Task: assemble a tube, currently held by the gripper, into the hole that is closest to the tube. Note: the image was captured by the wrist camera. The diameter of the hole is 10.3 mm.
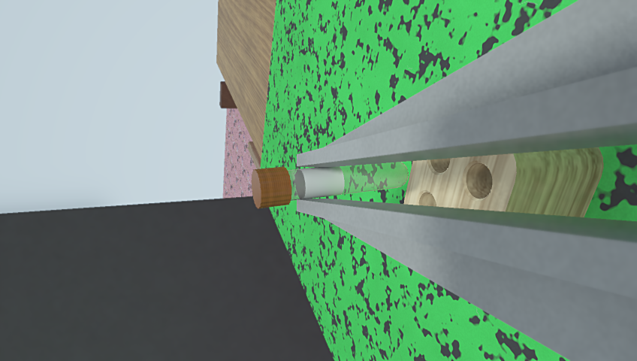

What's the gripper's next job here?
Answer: Tilt the tube's tail end 2° toward the top of the picture, pivoting on its tip. Move the tube 5 mm toward the top of the picture and 3 mm toward the viewer. Then slide it straight in.
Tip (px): [406, 172]
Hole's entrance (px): [438, 157]
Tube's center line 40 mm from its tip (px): [287, 185]
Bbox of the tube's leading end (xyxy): [402, 166, 409, 179]
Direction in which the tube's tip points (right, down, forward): [0.93, -0.10, 0.36]
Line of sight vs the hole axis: 52°
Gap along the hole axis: 10 mm
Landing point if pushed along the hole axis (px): [432, 171]
